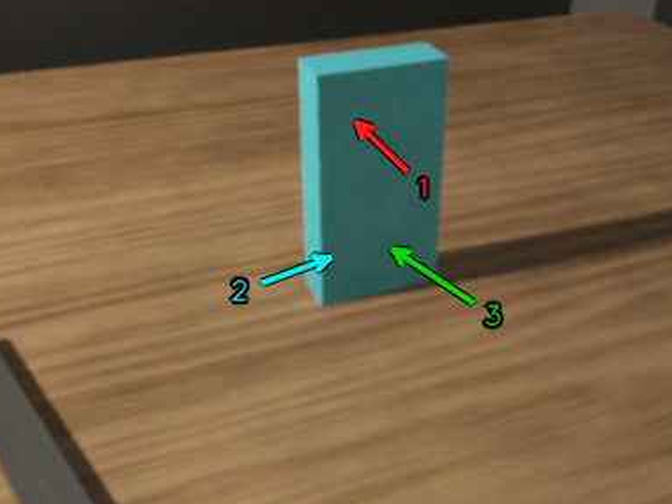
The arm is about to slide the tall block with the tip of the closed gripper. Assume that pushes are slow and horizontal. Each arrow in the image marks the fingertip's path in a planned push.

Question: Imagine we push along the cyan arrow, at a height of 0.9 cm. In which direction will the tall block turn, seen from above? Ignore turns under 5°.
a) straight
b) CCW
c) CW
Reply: c
